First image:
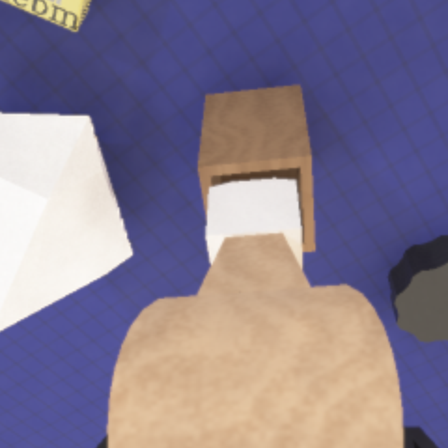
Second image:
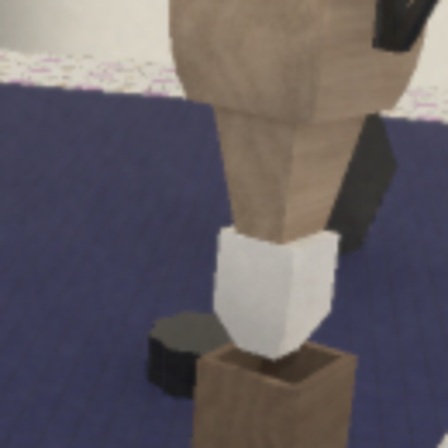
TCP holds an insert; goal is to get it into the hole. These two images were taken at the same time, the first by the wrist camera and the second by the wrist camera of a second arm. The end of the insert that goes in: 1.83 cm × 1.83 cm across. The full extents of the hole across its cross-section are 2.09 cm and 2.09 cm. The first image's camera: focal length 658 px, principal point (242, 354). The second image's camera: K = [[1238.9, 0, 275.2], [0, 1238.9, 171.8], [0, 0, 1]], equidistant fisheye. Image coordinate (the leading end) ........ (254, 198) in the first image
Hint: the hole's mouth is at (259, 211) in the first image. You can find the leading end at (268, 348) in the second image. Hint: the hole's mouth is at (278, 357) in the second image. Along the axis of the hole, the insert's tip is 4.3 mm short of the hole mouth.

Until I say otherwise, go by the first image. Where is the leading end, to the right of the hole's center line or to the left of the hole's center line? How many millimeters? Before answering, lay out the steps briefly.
Leading end at (254, 198), hole at (259, 211)
Gap along the axis ≈ 4.3 mm
Pushed straight in, it lands at (254, 189)
Its miss has a component of 4.2 px to the left
Scale that way ≈ 4.21 px/mm
Offset = 4.2 / 4.21 = 1.0 mm
Final answer: Left, 1.0 mm
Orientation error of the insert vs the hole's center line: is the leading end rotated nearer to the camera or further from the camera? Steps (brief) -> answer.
If it were straight, the insert would be seen about 30° from end-on
It's seen about 32° from end-on
Its rear end leans 32 - 30 = 2° further from the camera, so its leading end points nearer to the camera
Final answer: Nearer
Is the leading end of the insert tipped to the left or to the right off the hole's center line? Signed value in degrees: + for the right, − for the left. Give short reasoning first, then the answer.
Leading end at (254, 198)
50 mm back along its center line: (259, 353)
If it were straight, that would be at (257, 345)
The difference has a component of 2.3 px to the right
At about 5.68 px/mm, that's 2.3 / 5.68 = 0.4 mm
Its rear end leans asin(0.4 / 50) = 0° that way
Final answer: 0
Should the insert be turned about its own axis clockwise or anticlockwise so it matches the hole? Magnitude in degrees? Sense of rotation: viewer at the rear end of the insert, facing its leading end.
Anticlockwise, 1 degree
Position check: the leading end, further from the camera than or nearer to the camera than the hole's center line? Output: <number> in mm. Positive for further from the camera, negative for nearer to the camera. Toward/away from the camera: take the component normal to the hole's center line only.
-6.0
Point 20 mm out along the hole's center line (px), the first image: (260, 259)
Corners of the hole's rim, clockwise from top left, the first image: (210, 176), (300, 167), (304, 243), (222, 251)
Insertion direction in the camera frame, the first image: [0.00, -0.69, 0.73]
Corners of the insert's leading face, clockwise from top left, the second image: (238, 347), (261, 337), (297, 348), (274, 359)
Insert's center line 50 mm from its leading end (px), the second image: (291, 121)
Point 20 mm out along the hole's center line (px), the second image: (286, 272)
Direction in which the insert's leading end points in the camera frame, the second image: [-0.10, 0.97, 0.21]
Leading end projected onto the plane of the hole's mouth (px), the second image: (266, 366)
